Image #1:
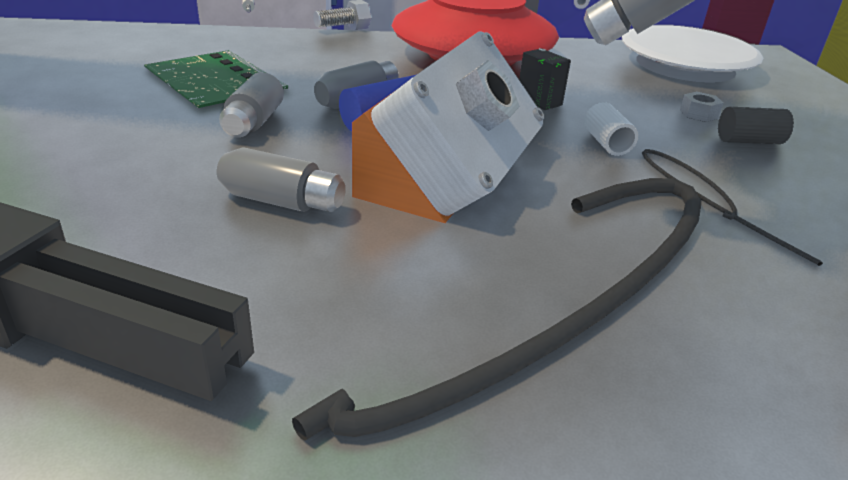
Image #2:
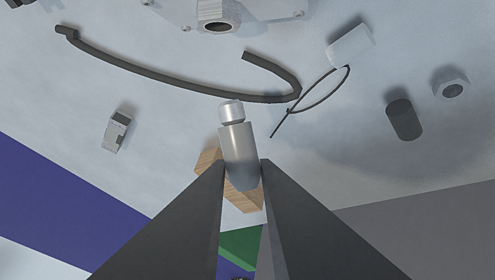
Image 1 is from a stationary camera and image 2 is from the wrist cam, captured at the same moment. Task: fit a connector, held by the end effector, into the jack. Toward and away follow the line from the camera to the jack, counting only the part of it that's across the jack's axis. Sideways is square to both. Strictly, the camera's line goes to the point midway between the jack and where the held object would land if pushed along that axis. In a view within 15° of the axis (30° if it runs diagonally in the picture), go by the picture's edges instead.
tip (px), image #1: [591, 30]
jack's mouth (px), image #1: [498, 88]
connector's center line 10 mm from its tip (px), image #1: [614, 16]
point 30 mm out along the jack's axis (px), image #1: [557, 48]
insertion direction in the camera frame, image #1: [-0.70, 0.38, 0.61]
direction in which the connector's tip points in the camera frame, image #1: [-0.79, 0.42, 0.44]
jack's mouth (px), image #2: [218, 27]
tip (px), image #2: [229, 101]
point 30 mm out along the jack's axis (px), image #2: [219, 79]
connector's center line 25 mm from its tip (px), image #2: [237, 142]
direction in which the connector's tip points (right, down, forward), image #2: [-0.21, -0.98, -0.07]
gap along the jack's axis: 42.7 mm
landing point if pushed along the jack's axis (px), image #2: [227, 27]
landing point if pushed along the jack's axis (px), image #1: [505, 88]
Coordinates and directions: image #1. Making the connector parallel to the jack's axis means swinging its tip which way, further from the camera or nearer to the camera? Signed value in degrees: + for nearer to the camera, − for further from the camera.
-11
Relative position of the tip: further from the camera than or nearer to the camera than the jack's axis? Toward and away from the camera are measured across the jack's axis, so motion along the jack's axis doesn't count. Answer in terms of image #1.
further
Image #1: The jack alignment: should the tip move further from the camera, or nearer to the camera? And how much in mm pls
5.1 mm nearer
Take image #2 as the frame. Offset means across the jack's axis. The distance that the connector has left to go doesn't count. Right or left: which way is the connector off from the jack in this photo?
It's off to the right.
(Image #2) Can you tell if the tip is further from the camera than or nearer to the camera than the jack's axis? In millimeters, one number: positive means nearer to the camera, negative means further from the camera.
-0.2
